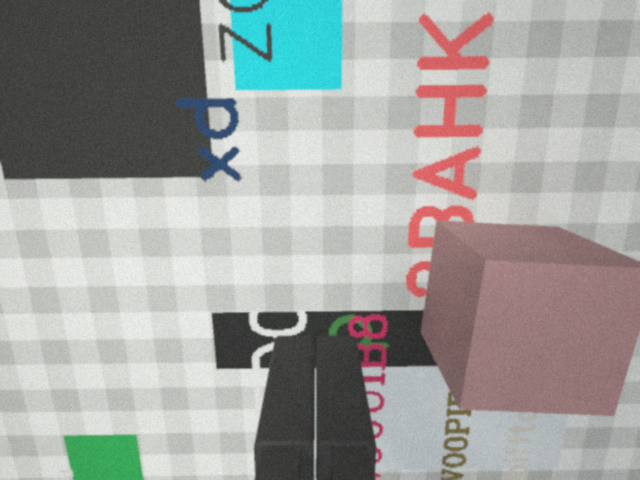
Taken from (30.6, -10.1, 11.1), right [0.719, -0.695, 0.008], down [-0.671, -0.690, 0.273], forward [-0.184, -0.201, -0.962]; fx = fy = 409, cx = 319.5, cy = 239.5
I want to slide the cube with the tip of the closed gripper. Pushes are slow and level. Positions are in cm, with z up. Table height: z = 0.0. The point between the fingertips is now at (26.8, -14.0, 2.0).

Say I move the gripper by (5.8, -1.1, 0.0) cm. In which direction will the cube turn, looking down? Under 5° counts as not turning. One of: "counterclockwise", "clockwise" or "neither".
clockwise

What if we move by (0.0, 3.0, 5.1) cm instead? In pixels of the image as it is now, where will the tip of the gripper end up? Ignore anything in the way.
(138, 423)

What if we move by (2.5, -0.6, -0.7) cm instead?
(400, 290)
